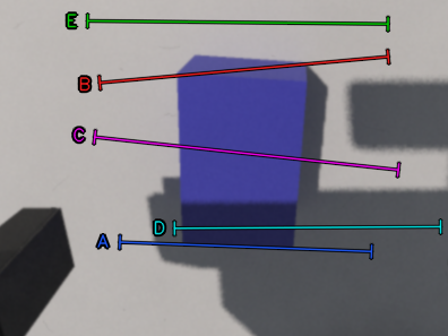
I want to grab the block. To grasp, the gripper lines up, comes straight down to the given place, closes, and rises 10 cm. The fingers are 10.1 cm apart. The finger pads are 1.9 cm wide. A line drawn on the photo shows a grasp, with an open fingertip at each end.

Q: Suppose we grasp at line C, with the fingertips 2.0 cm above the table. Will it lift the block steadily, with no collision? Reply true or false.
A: true
